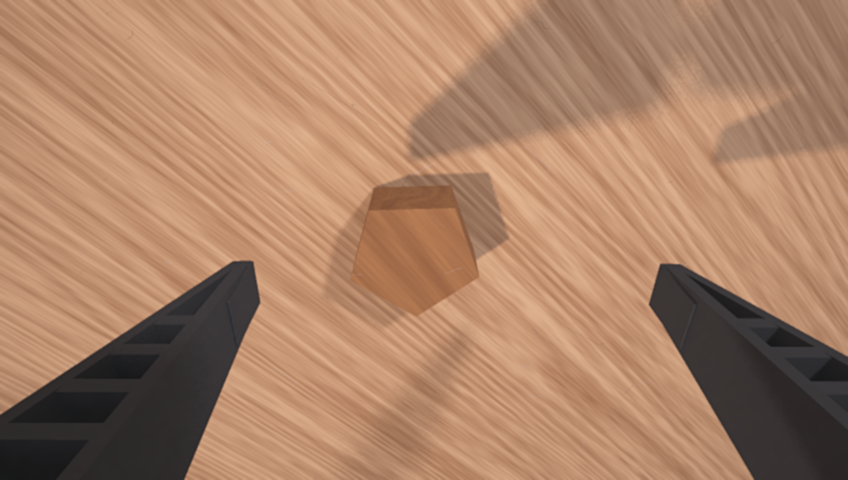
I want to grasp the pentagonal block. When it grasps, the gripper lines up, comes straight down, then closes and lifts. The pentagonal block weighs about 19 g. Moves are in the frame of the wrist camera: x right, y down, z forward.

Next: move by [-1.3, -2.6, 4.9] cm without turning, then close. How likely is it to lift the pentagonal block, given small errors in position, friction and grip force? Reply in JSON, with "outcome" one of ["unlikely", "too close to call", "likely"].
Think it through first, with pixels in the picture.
Open fingertips: [269, 196] and [553, 198]
Their height above the table: 1.1 cm
Way in: clear.
The fingers overlap it by 1.0 cm from their tips.
Width at the pads: 3.2 cm
Once gripped, the pads press on it about 20° from head-on.
Weight: about 19 g
Center of mass: [414, 246], 1.8 cm horizontally from the middle of where it's gripped
The pads can hold that.
Answer: {"outcome": "likely"}

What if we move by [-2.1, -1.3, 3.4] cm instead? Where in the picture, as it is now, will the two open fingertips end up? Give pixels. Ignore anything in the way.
[229, 233] and [541, 235]

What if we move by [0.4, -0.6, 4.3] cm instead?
[311, 255] and [605, 257]

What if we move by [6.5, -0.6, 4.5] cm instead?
[489, 253] and [778, 255]

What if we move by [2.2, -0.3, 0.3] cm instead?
[345, 270] and [731, 272]

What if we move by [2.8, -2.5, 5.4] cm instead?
[385, 200] and [661, 202]

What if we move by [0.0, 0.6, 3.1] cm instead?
[290, 294] and [608, 295]
